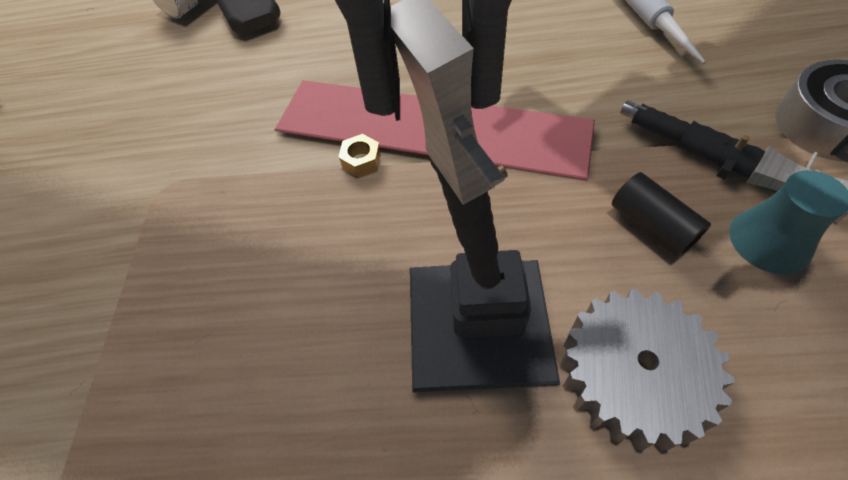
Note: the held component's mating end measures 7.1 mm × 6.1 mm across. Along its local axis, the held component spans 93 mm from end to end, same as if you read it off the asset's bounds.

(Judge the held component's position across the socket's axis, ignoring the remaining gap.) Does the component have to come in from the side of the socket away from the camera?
No

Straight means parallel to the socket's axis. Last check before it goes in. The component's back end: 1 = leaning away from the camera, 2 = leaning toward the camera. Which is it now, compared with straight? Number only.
2

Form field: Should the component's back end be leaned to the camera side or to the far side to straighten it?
The back end should be leaned 5° to the far side.

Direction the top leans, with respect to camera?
Toward the camera.

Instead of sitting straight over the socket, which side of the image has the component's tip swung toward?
Right

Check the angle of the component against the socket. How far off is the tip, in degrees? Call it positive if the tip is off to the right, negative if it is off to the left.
+8°

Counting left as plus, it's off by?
0.8 mm

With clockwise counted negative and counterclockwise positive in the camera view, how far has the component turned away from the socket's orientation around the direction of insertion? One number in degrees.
+24°

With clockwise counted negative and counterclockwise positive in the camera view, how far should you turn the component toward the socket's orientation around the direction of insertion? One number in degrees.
-24°
